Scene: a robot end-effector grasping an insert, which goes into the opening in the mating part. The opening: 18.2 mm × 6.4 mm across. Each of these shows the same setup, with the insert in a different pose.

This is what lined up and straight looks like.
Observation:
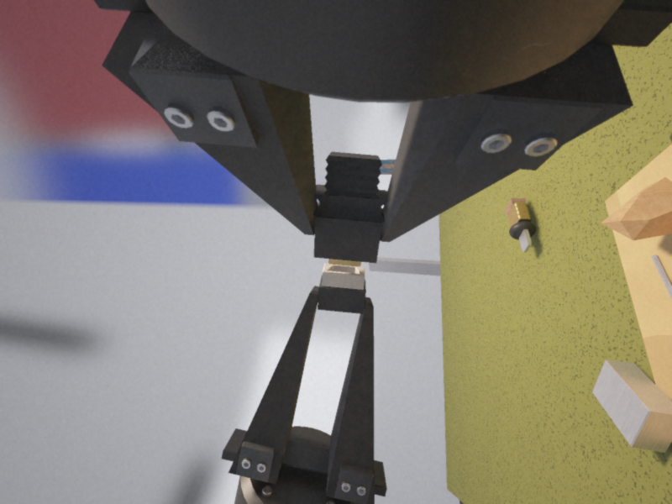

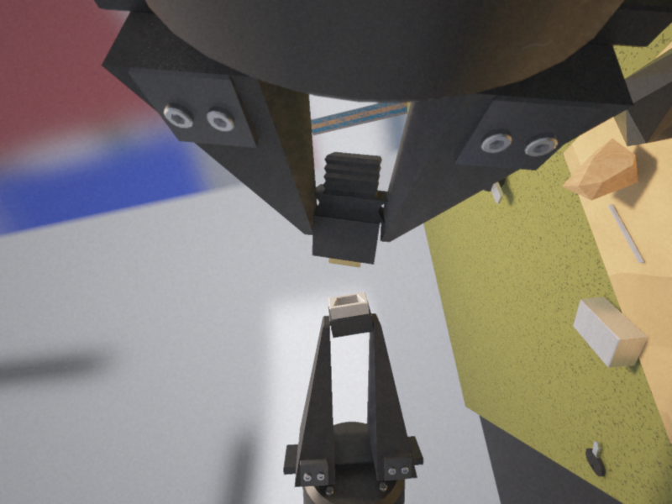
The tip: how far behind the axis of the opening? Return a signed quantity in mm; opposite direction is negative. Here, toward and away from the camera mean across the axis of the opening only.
-2

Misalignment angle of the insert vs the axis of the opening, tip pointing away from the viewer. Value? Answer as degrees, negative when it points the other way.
-8
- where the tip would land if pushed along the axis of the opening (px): (350, 301)
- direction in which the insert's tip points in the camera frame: [-0.07, 0.91, 0.41]

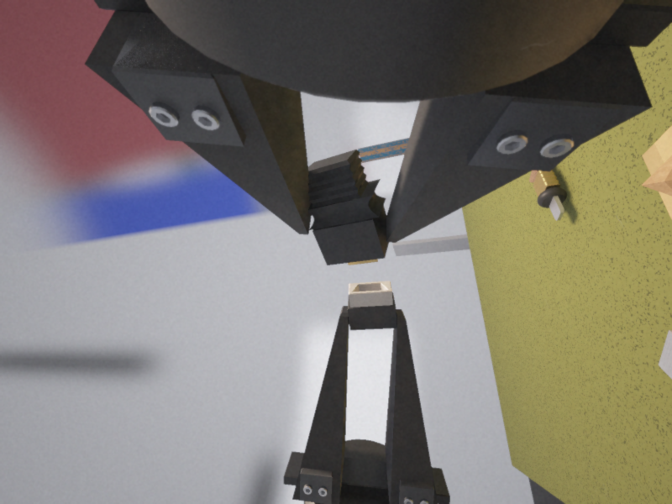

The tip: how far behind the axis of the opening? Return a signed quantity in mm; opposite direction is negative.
7

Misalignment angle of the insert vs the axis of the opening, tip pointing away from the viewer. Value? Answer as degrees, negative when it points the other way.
3
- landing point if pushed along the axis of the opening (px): (366, 279)
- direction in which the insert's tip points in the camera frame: [0.33, 0.83, 0.45]

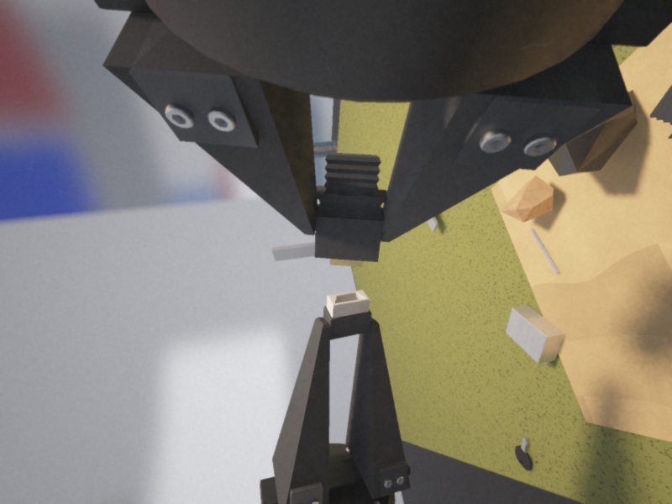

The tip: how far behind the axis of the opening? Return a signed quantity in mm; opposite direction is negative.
-3

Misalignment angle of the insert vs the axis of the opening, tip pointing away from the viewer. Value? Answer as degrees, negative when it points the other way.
-4
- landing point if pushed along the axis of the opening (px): (343, 299)
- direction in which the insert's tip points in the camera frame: [-0.05, 0.93, 0.37]

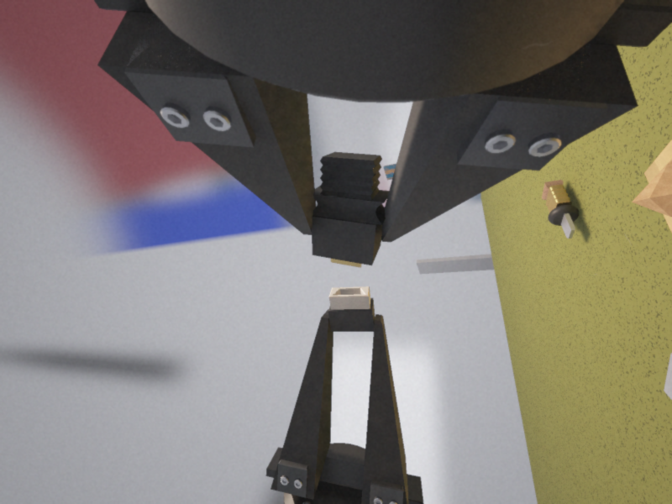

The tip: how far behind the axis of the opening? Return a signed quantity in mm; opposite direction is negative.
-4

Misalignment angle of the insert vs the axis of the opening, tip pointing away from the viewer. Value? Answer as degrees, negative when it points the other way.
4
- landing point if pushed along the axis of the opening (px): (351, 294)
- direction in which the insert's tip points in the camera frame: [-0.03, 0.90, 0.44]

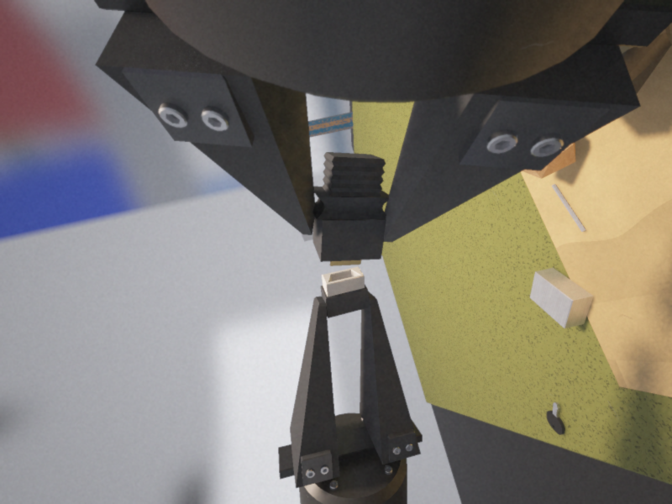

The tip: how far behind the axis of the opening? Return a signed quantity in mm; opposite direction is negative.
-6

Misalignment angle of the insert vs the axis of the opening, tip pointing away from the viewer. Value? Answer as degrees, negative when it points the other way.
-6
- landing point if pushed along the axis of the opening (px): (345, 280)
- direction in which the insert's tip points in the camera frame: [-0.07, 0.91, 0.41]

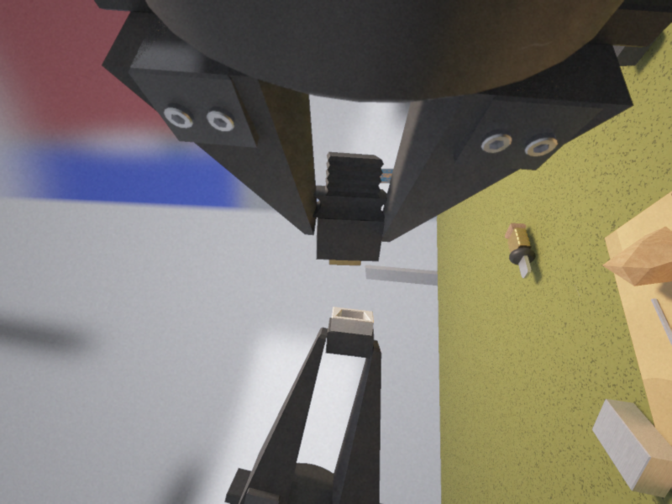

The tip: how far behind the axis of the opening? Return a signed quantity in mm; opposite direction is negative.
8

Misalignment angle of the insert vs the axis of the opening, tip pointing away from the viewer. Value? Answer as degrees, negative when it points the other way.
1
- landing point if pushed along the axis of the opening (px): (339, 304)
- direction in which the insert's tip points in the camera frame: [-0.07, 0.91, 0.41]

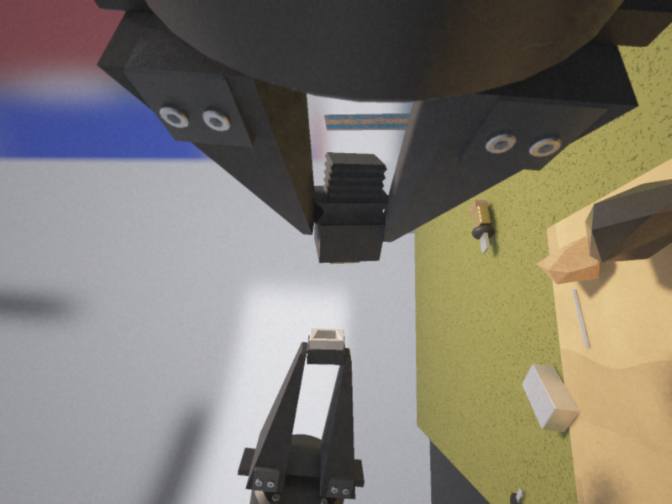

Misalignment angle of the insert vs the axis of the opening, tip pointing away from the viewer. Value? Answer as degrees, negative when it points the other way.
0
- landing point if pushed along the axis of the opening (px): (335, 335)
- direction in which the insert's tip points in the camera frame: [-0.08, 0.84, 0.54]
